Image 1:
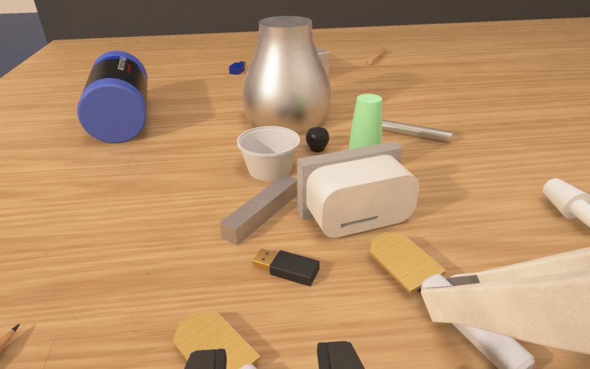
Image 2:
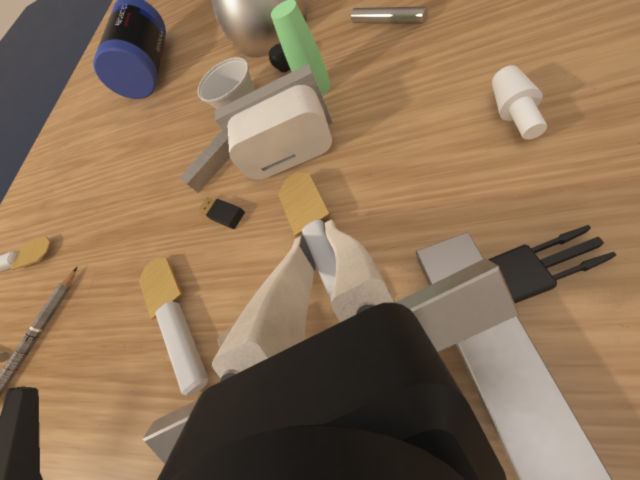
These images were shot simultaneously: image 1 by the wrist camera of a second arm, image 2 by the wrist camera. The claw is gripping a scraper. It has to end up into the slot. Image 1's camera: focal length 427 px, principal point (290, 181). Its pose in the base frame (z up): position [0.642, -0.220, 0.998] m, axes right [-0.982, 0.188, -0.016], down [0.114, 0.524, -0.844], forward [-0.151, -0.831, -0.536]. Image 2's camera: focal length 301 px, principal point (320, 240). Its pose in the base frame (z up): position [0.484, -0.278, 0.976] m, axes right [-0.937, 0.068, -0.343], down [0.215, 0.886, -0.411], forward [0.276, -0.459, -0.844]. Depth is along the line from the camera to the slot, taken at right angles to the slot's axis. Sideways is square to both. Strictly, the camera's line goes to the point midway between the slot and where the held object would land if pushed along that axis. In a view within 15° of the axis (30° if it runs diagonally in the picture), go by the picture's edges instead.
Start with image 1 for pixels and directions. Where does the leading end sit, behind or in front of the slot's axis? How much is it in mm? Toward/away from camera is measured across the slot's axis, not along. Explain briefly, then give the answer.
Image 1: leading end at (378, 235), slot at (359, 221)
Image 2: leading end at (290, 176), slot at (278, 163)
Let g be the gap along the axis, d the offset away from image 1's camera, and s the offset to the right in image 1
s ≈ 3.9 mm
In image 1 it looks 14.0 mm out along the axis: 0.72 g + 0.69 d - 0.01 s = 14.0
In image 2 it looks 6.5 mm across the axis (right is positive): 0.8 d + 0.6 s = 6.5
Solving: g = 14.5 mm, d = 5.2 mm
So: behind, 5.2 mm
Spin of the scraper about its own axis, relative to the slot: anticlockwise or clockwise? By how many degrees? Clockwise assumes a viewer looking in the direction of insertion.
anticlockwise, 6 deg
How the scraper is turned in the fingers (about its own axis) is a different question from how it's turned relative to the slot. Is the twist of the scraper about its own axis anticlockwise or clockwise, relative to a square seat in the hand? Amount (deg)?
anticlockwise, 6 deg
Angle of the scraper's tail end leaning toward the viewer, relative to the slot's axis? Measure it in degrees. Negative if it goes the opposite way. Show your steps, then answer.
If it were straight, the scraper would be seen about 49° from end-on
It's seen about 56° from end-on
Its tail end leans 56 - 49 = 7° away from the viewer, so its leading end points toward the viewer
So: -7
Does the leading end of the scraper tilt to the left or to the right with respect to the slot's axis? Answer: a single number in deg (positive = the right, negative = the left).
-7
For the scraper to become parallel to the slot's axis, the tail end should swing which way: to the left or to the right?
left
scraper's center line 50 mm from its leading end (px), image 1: (436, 289)
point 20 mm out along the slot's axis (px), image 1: (374, 240)
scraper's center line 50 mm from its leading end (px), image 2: (315, 233)
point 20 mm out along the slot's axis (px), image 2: (282, 184)
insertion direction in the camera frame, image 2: [-0.19, -0.85, 0.49]
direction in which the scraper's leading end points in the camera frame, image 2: [-0.35, -0.79, 0.50]
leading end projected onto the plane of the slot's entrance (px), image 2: (287, 161)
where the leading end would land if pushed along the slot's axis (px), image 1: (367, 222)
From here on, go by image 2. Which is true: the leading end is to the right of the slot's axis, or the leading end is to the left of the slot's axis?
right
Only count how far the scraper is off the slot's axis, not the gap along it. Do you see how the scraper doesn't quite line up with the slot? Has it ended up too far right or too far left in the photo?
It's ended up too far right.
